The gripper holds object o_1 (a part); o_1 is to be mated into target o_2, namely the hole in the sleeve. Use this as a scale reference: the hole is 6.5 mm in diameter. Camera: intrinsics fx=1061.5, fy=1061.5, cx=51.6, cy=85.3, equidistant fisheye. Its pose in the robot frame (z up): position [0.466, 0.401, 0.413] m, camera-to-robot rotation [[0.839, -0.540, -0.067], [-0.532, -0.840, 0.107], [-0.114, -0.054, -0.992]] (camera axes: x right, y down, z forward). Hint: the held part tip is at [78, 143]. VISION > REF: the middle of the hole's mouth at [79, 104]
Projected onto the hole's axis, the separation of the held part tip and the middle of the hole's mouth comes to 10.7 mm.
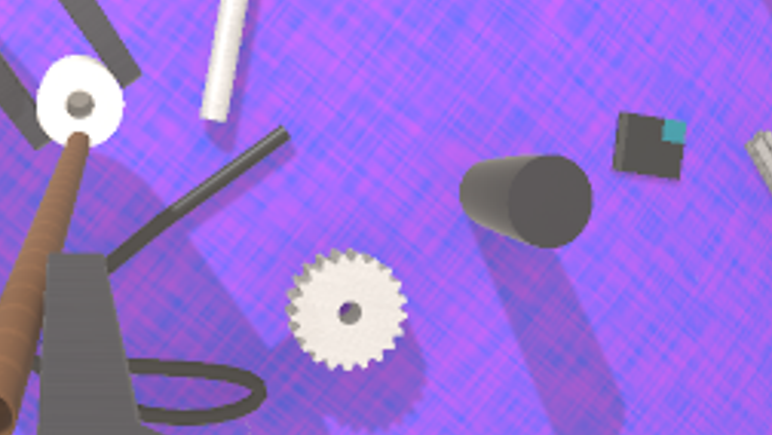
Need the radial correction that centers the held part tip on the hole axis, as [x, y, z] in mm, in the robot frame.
[4.2, 5.9, 0.9]
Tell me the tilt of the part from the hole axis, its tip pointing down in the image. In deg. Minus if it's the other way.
-1.3
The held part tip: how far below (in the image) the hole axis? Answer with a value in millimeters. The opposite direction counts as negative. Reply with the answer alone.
7
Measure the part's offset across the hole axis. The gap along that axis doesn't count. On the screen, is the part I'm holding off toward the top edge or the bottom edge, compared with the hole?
bottom
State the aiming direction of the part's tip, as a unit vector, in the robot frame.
[0.05, 0.14, -0.99]
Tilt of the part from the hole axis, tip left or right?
Right
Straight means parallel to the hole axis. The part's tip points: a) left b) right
b
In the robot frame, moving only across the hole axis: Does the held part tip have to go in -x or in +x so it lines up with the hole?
+x
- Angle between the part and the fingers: 9.1 degrees
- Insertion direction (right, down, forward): [0.02, -0.07, 1.00]
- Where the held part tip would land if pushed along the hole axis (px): [78, 137]
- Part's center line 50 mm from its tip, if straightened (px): [81, 180]
